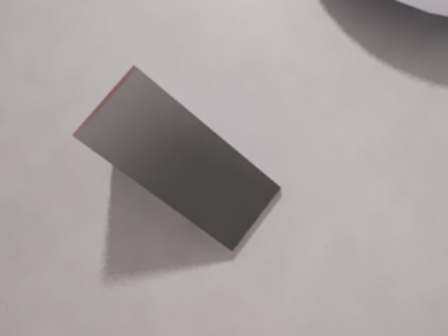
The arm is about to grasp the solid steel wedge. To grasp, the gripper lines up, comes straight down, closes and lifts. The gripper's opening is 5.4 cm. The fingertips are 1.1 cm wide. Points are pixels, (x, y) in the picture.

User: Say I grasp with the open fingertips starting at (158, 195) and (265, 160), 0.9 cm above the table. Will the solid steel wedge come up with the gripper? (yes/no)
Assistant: no
